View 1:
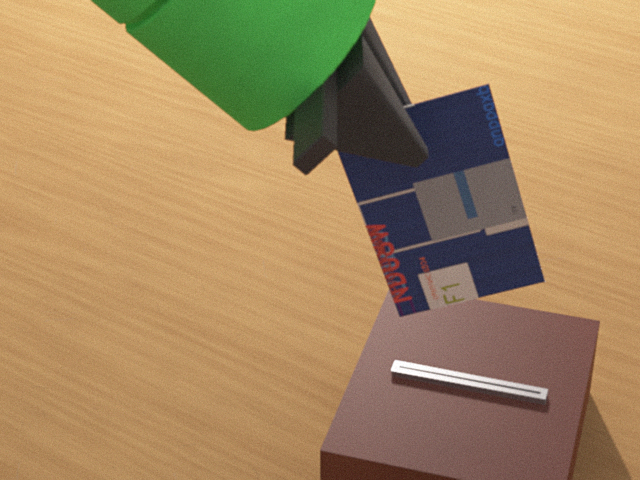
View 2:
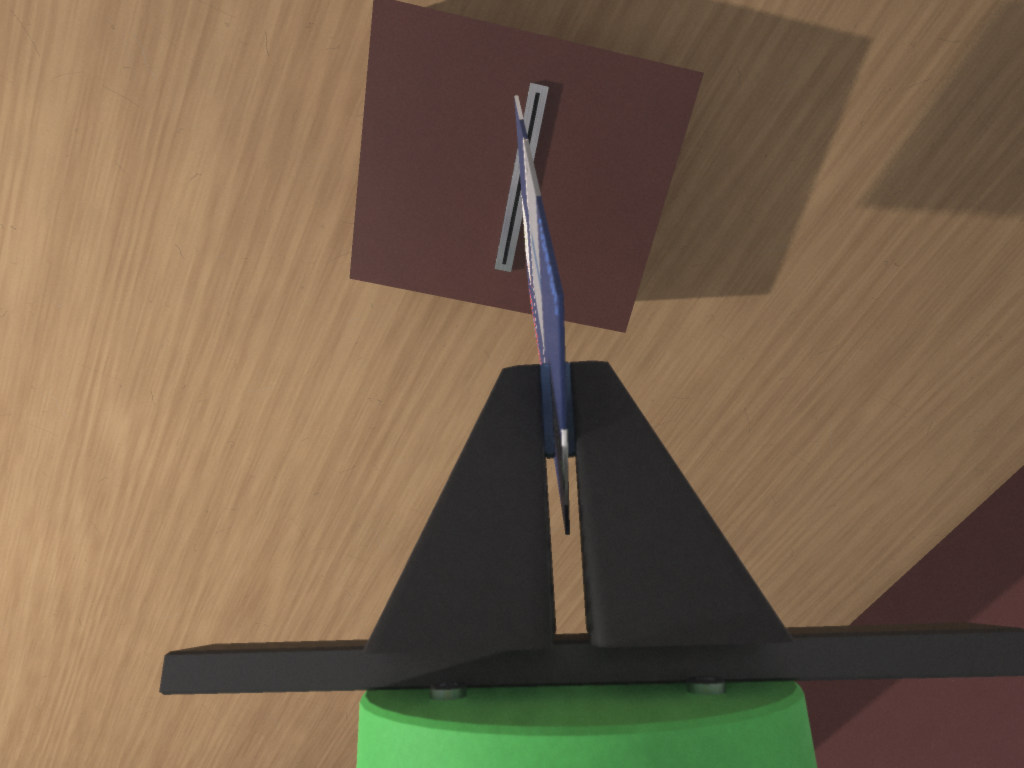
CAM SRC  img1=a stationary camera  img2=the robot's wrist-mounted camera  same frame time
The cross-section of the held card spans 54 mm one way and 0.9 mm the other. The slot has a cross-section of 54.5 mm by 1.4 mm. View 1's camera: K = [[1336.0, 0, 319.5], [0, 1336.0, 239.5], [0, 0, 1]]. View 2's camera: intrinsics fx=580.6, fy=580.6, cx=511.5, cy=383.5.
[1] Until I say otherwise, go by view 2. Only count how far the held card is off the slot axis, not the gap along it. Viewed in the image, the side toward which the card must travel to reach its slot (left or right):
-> Left
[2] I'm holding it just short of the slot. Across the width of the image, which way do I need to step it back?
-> To the left.
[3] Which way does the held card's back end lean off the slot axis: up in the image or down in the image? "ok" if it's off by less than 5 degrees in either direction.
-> down
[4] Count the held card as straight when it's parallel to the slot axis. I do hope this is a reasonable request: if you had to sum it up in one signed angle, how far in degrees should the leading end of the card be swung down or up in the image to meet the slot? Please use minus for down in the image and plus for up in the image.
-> -17°
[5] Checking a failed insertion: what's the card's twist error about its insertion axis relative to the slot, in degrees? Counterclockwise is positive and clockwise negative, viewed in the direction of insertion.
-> 17°
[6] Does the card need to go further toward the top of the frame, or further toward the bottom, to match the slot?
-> Further toward the top
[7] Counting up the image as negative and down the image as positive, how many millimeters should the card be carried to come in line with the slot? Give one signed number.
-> -1.0 mm
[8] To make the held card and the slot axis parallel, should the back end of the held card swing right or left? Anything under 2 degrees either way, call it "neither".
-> left
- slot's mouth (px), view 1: [468, 379]
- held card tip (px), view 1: [471, 299]
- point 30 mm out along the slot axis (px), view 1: [473, 317]
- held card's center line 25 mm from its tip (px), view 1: [454, 247]
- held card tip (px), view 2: [523, 203]
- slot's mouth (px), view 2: [520, 183]
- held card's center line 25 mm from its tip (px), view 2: [531, 249]
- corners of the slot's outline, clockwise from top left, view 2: [535, 95], [539, 96], [506, 262], [502, 261]
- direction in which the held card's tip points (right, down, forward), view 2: [-0.06, -0.67, 0.74]
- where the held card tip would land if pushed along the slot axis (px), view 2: [522, 186]
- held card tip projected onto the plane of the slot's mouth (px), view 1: [466, 380]
